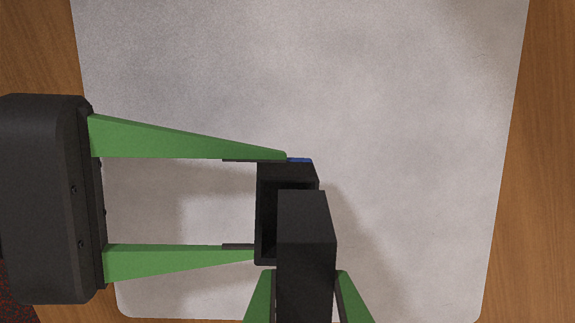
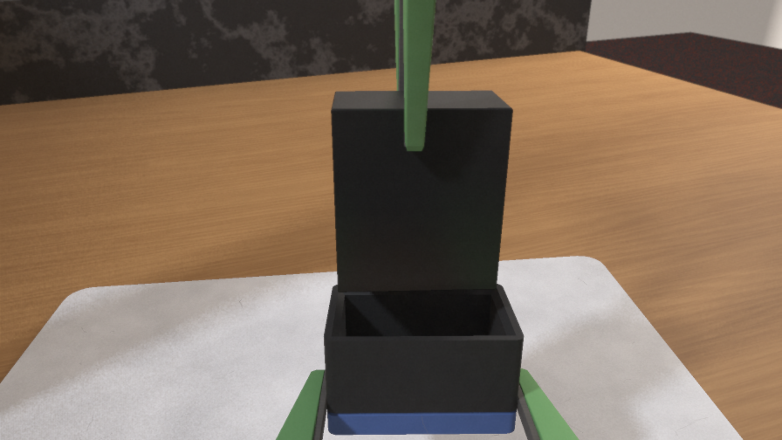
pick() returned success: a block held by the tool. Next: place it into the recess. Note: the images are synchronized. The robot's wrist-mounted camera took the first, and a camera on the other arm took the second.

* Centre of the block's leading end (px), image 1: [300, 228]
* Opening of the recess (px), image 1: [285, 223]
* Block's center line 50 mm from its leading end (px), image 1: [304, 283]
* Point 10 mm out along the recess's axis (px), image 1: [286, 231]
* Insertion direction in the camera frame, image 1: [-0.06, -0.33, 0.94]
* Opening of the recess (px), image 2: [420, 309]
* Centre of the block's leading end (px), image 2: [414, 271]
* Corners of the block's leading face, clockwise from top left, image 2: [340, 254], [480, 252], [496, 289], [337, 293]
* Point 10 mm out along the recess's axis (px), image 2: [421, 281]
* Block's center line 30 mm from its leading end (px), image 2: [416, 183]
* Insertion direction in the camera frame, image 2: [0.00, 0.94, 0.35]
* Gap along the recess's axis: 10 mm
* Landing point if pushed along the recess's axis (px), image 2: [413, 298]
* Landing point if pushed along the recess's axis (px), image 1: [298, 220]
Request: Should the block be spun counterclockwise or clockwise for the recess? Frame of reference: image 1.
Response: Clockwise
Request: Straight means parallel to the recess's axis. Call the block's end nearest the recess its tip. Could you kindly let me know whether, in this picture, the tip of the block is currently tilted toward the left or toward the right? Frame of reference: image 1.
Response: The tip is tilted toward the right.
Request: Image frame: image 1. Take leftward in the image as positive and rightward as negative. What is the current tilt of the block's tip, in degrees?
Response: -3°
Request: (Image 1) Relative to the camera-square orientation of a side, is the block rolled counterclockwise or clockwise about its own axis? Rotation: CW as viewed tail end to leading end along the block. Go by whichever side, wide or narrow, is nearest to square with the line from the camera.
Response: Clockwise
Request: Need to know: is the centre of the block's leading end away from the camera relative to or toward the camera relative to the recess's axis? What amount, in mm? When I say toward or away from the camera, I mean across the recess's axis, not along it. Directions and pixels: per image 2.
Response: Away, 7 mm
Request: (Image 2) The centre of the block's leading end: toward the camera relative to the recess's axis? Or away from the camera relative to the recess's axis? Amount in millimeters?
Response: Away, 7 mm
